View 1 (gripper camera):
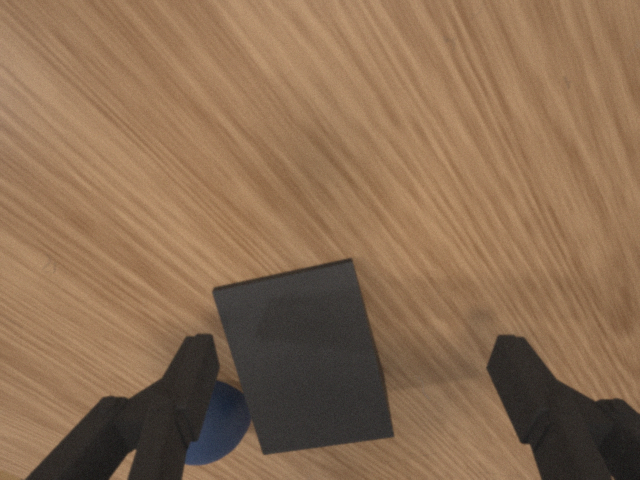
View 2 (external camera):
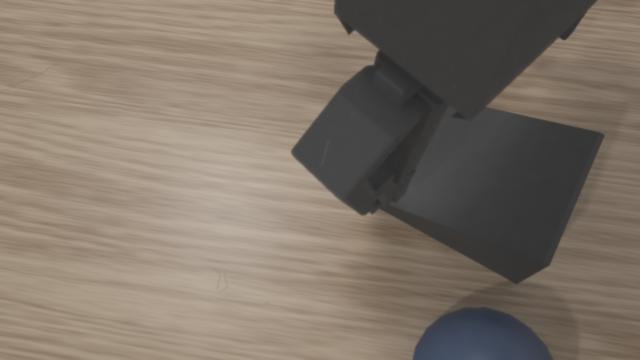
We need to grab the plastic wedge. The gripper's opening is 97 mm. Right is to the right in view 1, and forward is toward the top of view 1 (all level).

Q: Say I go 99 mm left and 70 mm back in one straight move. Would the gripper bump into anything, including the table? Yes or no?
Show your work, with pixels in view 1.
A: Path of the gripper's tip: (353, 351) to (130, 453)
Height above the table: 24 mm to 24 mm
After 42 mm, a finger hits the plastic wedge at (386, 407).
Answer: Yes
